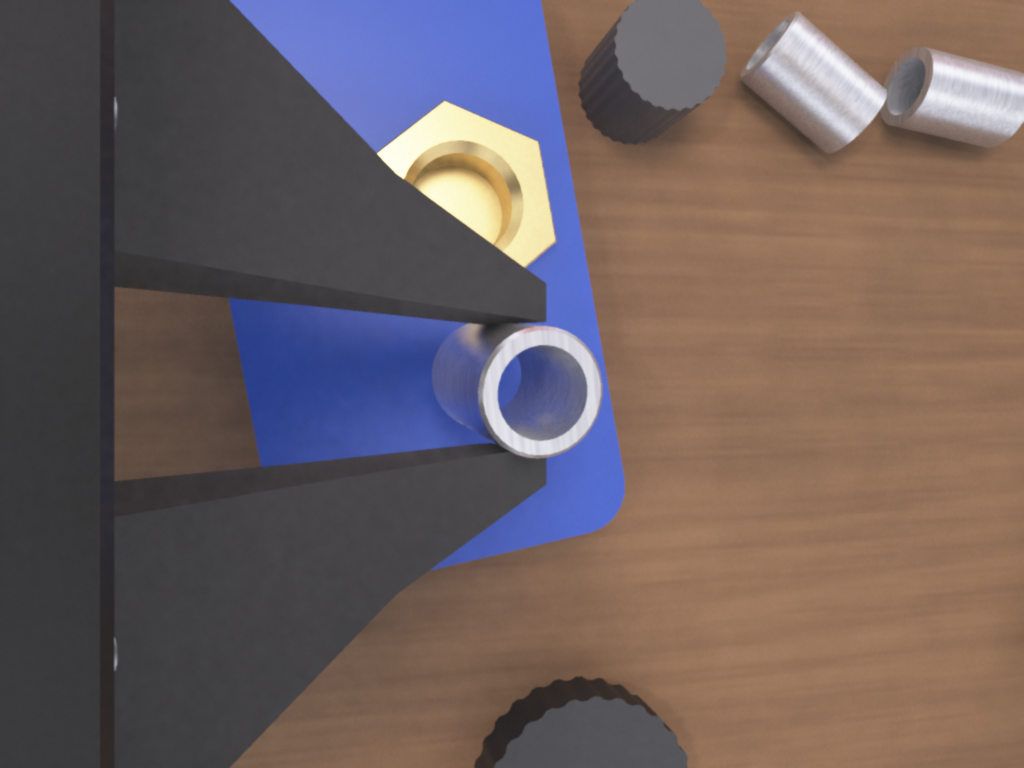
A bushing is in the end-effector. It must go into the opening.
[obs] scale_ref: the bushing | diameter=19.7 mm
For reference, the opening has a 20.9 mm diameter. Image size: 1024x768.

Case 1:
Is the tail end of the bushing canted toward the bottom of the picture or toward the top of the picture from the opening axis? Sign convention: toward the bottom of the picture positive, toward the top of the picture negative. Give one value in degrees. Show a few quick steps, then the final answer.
Leading end at [484, 374]
30 mm back along its center line: [543, 393]
If it were straight, that would be at [522, 372]
The difference has a component of 20.4 px toward the bottom of the picture
At about 6.82 px/mm, that's 20.4 / 6.82 = 3.0 mm
Its tail end leans asin(3.0 / 30) = 6° that way, so its leading end points toward the top of the picture
Answer: 6
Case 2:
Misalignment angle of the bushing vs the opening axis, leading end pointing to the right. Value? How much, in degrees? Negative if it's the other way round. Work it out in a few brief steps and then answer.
Leading end at [484, 374]
30 mm back along its center line: [543, 393]
If it were straight, that would be at [522, 372]
The difference has a component of 20.9 px to the right
At about 6.61 px/mm, that's 20.9 / 6.61 = 3.2 mm
Its tail end leans asin(3.2 / 30) = 6° that way, so its leading end points to the left
Answer: -6
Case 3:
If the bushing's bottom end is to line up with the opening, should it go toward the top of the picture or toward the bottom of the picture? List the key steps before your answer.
Leading end at [484, 374], opening at [463, 202]
Gap along the axis ≈ 13.9 mm
Pushed straight in, it lands at [471, 375]
Its miss has a component of 172.9 px toward the bottom of the picture
Scale that way ≈ 5.02 px/mm
Offset = 172.9 / 5.02 = 34.4 mm
Answer: Up
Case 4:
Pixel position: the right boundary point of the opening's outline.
[514, 205]
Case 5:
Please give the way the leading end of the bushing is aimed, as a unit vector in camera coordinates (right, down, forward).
[-0.32, -0.10, 0.94]
